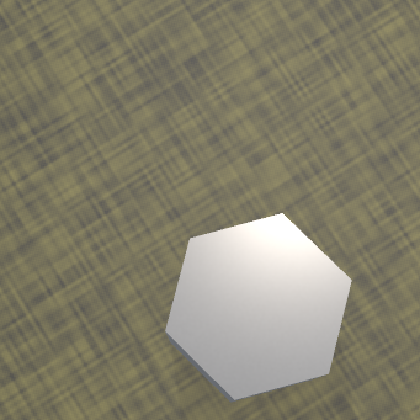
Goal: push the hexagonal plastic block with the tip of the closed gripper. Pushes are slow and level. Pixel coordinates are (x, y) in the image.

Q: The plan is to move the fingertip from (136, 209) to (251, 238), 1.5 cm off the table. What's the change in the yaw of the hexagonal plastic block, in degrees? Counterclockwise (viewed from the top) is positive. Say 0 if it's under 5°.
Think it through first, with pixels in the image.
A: In the image, it goes mostly right.
The center of mass is at (254, 313).
The push's line passes above the center of mass.
Pushing right, above the center of mass, turns it clockwise.
Answer: -26
